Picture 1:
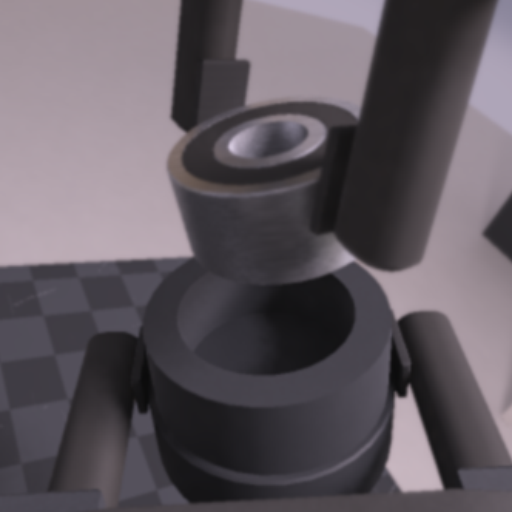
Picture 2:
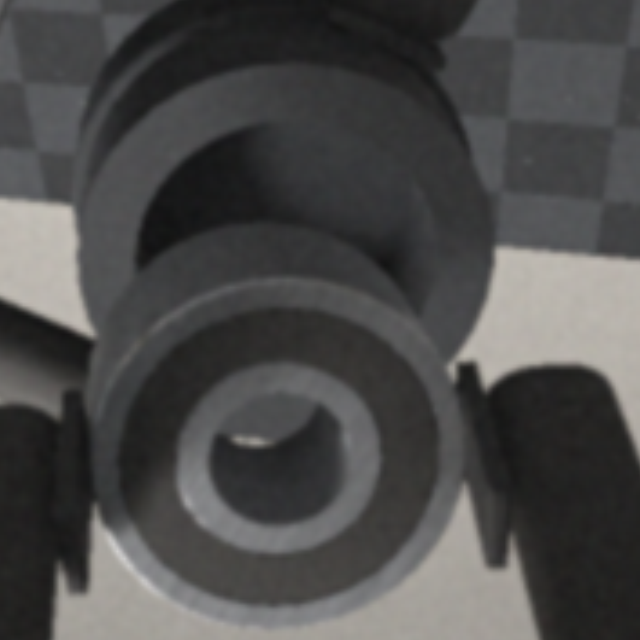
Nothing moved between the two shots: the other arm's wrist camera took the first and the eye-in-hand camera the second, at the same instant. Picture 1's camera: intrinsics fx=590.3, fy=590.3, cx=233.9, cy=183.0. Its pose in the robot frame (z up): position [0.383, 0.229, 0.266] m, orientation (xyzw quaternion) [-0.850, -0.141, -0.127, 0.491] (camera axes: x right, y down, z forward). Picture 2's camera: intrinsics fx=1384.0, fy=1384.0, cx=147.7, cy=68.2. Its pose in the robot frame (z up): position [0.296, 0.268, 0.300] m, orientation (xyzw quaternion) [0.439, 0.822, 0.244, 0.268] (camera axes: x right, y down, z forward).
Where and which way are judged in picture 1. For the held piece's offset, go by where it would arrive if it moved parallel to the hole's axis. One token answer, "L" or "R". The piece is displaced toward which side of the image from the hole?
R

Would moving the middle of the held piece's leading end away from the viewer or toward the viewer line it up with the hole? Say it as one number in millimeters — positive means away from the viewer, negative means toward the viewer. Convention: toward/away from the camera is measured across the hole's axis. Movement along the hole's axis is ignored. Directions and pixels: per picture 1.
2.9

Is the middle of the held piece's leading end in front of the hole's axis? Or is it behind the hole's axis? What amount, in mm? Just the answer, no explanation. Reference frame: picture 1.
2.9 mm in front
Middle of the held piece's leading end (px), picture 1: (285, 220)
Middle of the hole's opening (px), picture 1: (265, 308)
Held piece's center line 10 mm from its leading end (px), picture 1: (275, 171)
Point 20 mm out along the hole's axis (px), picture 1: (259, 222)
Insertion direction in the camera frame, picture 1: [0.08, 0.88, 0.47]
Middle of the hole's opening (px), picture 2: (285, 261)
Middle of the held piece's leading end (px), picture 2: (258, 384)
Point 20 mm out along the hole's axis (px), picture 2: (303, 350)
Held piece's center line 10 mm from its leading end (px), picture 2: (271, 429)
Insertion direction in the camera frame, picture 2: [0.00, -0.32, 0.95]
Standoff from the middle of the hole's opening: 22.0 mm
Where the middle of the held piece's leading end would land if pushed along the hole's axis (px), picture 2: (244, 283)
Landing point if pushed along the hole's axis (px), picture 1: (289, 317)

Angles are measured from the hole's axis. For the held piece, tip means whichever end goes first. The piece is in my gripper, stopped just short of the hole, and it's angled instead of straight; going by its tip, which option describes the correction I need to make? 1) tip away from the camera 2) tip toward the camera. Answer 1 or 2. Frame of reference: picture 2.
2
